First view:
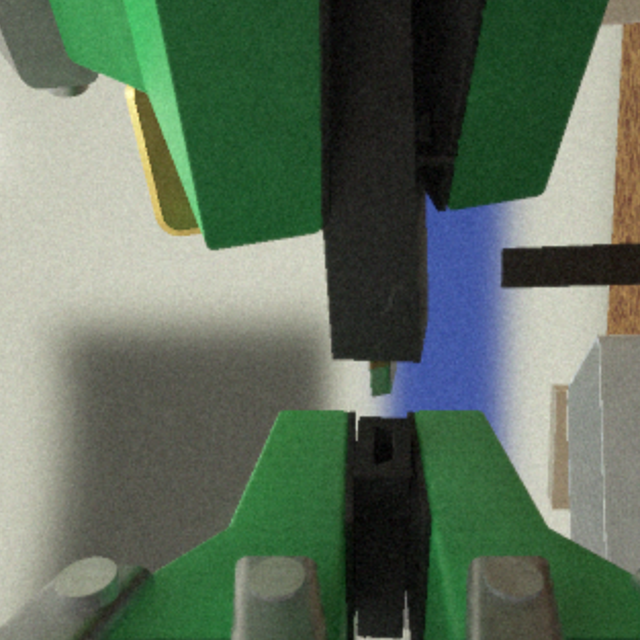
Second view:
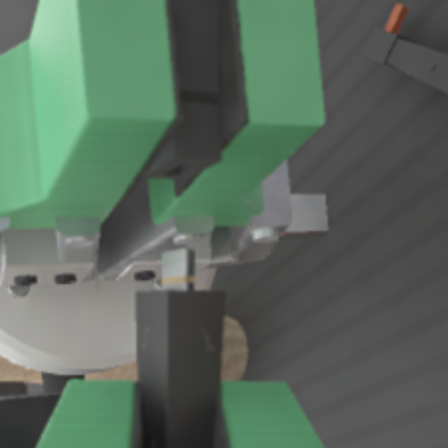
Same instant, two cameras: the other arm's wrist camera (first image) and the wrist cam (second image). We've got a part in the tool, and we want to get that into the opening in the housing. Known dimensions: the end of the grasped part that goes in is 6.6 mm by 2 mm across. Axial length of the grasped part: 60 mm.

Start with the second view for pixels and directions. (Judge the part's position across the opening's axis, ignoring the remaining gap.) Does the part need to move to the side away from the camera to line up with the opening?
No
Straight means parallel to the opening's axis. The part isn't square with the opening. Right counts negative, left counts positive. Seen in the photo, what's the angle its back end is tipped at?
3°
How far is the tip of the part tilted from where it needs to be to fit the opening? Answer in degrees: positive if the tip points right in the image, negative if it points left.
+3°
